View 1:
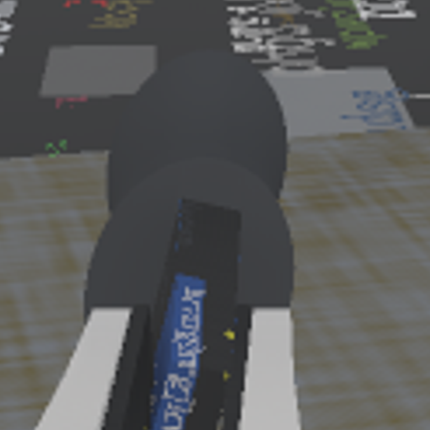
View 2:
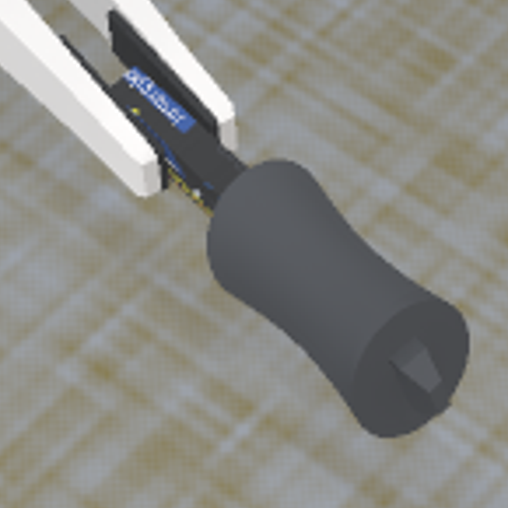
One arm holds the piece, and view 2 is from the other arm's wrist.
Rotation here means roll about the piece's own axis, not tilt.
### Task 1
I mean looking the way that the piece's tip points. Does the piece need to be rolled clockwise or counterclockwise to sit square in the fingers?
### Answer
counterclockwise

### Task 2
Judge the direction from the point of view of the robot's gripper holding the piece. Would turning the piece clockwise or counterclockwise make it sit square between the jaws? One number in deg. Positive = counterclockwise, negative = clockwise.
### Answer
15

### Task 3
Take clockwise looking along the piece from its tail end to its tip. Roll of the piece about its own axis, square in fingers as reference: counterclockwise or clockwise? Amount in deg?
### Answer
15° clockwise
